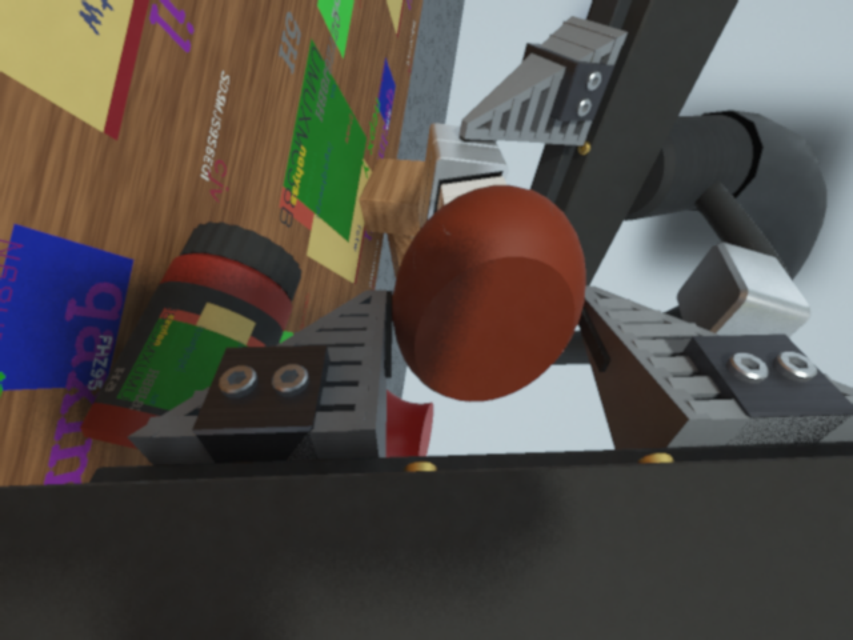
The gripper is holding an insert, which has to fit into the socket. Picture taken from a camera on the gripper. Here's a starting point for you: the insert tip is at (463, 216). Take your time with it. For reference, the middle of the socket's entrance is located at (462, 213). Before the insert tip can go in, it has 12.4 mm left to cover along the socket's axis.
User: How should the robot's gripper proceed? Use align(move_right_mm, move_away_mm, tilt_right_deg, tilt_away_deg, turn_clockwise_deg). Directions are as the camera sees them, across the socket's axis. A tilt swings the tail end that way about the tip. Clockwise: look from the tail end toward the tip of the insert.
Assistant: align(-0.1, 5.9, 0, 0, 0)
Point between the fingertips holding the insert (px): (480, 294)
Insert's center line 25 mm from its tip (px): (473, 262)
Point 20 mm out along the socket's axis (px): (470, 244)
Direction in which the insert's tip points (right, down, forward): [-0.04, -0.69, 0.73]
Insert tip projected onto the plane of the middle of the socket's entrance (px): (459, 197)
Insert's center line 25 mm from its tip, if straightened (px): (474, 262)
